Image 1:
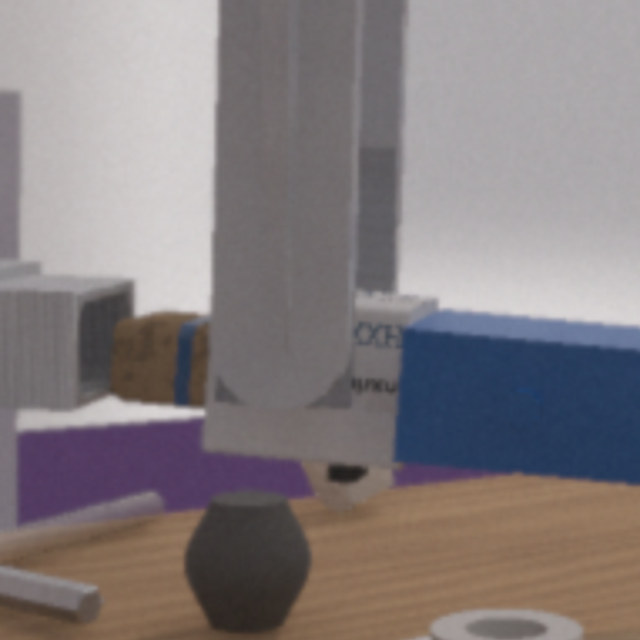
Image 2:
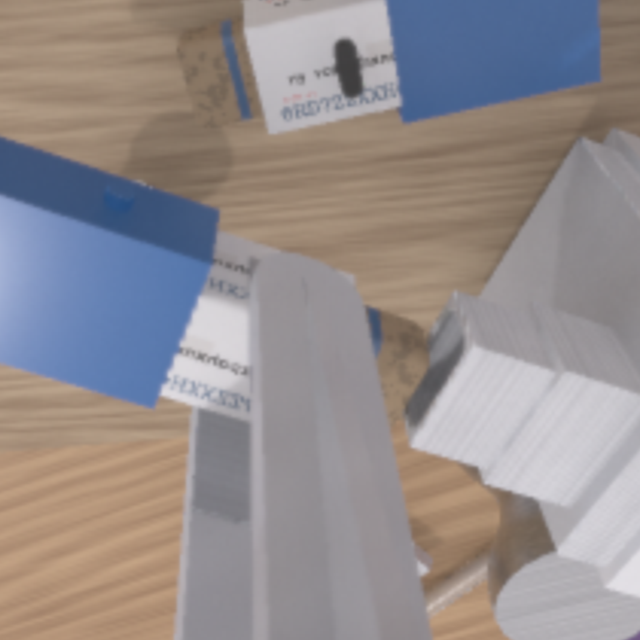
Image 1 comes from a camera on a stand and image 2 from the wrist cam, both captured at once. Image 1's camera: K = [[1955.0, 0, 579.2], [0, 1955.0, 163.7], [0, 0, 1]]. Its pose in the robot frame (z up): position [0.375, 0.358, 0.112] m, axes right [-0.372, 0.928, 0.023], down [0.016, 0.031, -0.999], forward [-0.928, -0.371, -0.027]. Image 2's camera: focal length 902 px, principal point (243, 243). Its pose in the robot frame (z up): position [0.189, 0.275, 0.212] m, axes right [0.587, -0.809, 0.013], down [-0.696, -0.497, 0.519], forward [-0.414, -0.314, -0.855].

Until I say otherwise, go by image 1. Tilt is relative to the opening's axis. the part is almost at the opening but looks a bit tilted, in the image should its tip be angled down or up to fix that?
its tip should be angled down.
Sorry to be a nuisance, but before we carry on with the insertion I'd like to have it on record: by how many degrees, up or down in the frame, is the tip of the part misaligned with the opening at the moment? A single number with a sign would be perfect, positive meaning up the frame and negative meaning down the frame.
+3.0°
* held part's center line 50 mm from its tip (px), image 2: (168, 304)
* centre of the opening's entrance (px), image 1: (106, 342)
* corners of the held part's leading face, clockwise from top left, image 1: (114, 322), (154, 311), (148, 383), (109, 398)
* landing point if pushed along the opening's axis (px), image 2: (414, 382)
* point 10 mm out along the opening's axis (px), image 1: (168, 344)
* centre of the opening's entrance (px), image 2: (431, 367)
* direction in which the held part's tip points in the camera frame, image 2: [0.94, 0.31, 0.14]
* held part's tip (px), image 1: (132, 353)
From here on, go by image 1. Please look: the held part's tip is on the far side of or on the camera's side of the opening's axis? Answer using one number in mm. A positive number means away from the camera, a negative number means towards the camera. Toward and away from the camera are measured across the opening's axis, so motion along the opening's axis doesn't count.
6
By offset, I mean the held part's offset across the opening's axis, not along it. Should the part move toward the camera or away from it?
toward
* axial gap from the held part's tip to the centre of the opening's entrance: 2 mm
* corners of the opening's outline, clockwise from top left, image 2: (450, 303), (466, 347), (412, 431), (400, 385)
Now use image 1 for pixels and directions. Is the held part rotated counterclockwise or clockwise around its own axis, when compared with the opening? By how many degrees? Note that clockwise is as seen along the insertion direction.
clockwise, 0.9°
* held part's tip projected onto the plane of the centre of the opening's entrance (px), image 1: (120, 353)
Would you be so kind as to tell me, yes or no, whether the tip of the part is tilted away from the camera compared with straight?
No
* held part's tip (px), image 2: (406, 379)
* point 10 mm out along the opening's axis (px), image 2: (385, 353)
